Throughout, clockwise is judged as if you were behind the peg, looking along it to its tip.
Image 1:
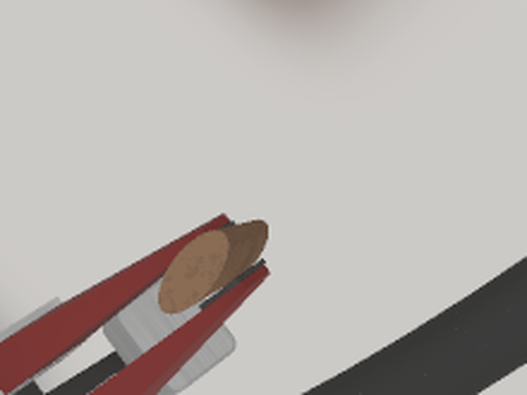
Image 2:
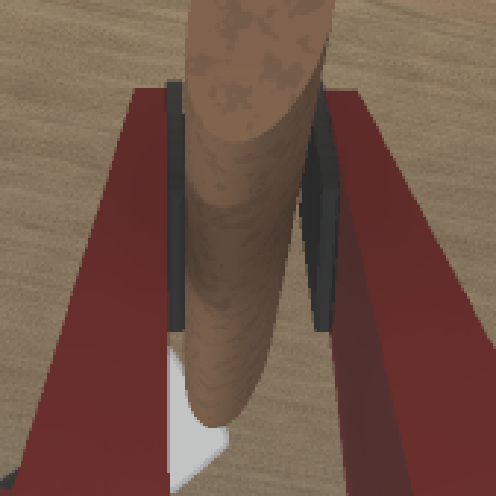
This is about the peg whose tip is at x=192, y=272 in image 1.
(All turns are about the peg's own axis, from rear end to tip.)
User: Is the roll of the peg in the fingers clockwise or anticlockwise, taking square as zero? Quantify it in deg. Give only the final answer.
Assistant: Clockwise, 16 degrees
